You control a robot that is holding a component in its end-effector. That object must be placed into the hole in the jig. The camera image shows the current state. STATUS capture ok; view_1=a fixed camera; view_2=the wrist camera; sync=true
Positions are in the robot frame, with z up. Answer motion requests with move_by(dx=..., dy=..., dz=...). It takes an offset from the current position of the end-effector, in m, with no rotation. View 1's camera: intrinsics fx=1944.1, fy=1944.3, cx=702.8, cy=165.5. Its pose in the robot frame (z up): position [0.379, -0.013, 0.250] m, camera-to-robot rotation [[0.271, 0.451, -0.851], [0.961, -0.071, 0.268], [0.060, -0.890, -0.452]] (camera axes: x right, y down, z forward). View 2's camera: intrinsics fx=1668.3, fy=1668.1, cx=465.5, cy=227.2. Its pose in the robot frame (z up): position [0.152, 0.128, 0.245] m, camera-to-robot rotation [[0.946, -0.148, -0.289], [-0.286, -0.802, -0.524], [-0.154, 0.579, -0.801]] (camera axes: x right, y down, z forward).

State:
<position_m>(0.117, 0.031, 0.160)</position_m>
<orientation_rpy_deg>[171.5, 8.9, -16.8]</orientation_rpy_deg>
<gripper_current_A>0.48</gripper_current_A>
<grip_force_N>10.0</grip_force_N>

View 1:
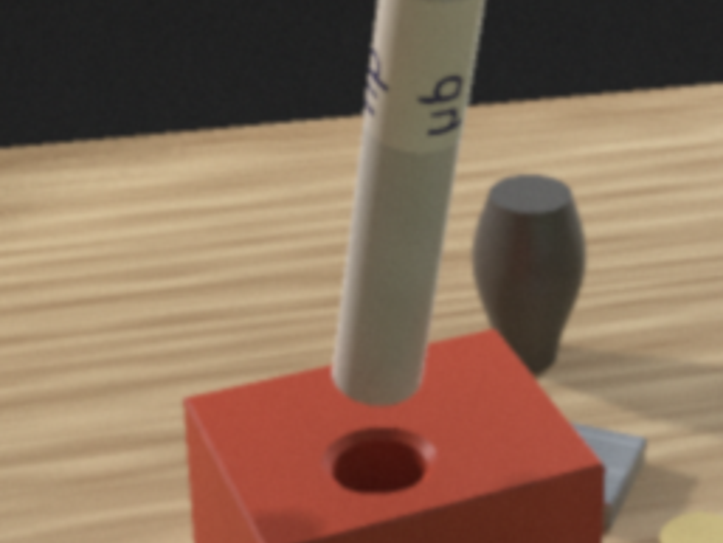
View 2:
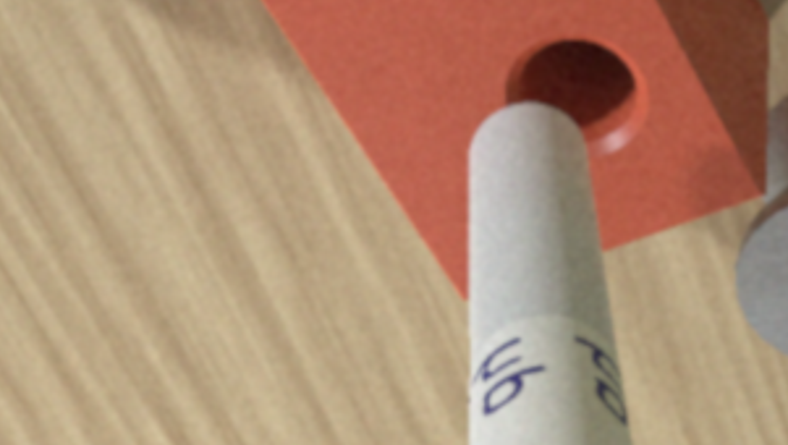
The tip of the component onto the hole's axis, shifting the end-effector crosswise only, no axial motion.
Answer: move_by(dx=0.005, dy=0.000, dz=0.000)

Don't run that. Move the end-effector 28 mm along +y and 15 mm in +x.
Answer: move_by(dx=0.015, dy=0.028, dz=0.000)
